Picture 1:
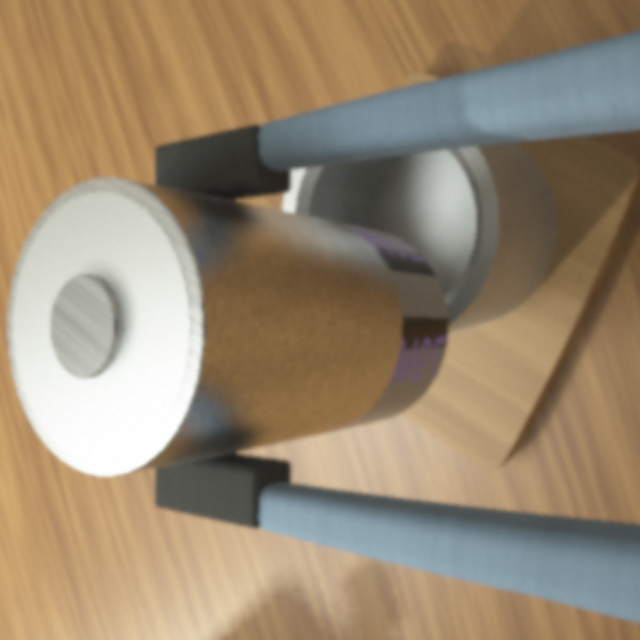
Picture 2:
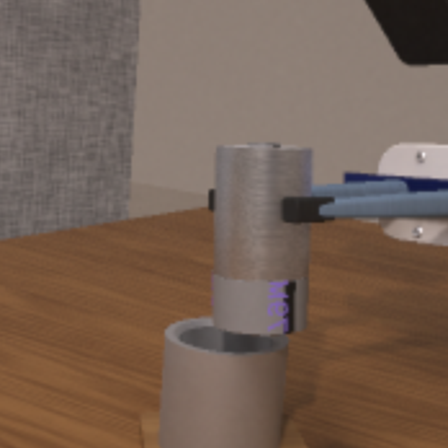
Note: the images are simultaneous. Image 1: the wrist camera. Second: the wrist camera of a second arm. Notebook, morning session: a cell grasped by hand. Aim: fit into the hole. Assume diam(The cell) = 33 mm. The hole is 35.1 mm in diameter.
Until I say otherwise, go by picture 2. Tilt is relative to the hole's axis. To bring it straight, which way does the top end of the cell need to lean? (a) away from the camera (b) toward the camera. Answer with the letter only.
b

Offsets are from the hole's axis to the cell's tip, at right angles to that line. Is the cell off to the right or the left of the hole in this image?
The right

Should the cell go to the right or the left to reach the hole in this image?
The left

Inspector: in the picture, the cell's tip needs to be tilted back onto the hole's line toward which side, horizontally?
Left

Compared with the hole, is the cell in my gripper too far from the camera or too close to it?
It's too close to the camera.

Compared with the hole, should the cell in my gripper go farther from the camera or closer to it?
It should go farther from the camera.
